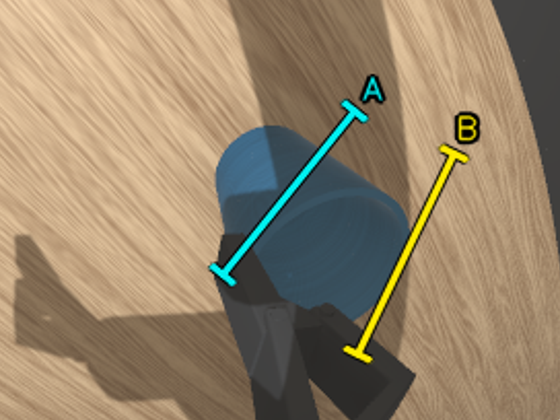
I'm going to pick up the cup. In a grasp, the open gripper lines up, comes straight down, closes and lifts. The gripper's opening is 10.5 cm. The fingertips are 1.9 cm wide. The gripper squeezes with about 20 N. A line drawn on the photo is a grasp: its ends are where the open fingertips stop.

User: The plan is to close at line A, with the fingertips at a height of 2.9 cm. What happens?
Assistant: It's held firmly, and lifts cleanly.
